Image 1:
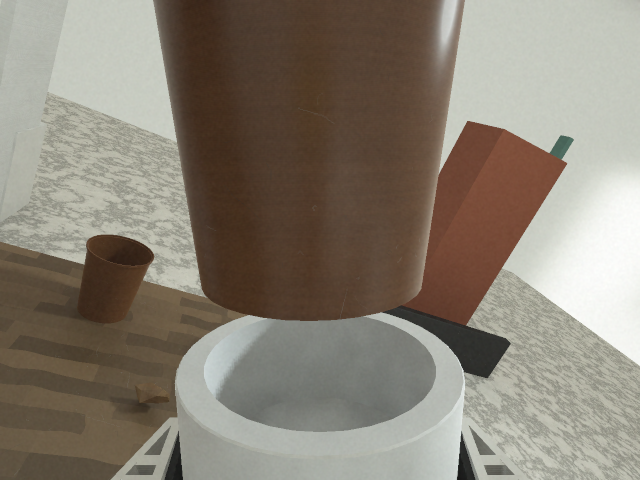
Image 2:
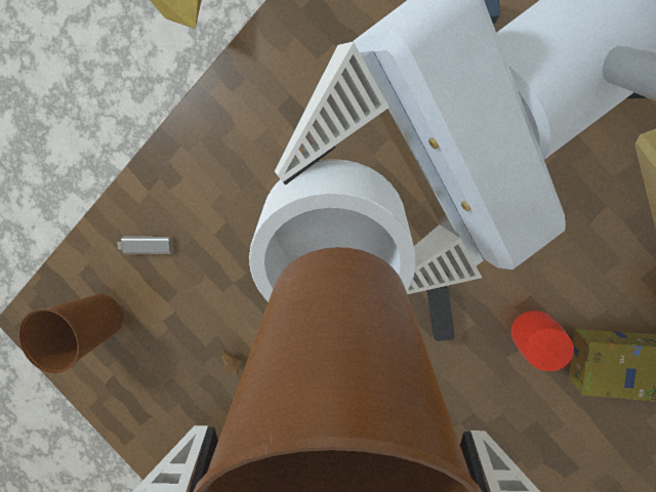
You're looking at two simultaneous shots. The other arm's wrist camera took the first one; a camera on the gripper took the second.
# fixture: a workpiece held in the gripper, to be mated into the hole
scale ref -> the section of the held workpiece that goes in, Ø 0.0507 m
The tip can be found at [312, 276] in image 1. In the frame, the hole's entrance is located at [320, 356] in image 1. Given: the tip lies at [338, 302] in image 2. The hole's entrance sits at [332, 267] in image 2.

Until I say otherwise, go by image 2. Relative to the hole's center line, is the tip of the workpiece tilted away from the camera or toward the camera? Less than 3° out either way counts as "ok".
ok
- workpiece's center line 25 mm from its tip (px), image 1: [311, 170]
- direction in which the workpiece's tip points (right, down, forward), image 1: [0.00, 0.97, 0.22]
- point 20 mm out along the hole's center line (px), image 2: [330, 298]
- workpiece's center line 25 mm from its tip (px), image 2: [338, 353]
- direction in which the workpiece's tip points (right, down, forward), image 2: [0.03, -0.55, 0.83]
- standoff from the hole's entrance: 0.0221 m
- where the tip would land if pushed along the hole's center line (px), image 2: [339, 268]
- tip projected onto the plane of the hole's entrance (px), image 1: [312, 361]
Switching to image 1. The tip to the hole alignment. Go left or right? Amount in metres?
0.0019 m right
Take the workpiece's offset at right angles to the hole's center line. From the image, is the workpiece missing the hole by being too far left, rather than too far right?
Yes
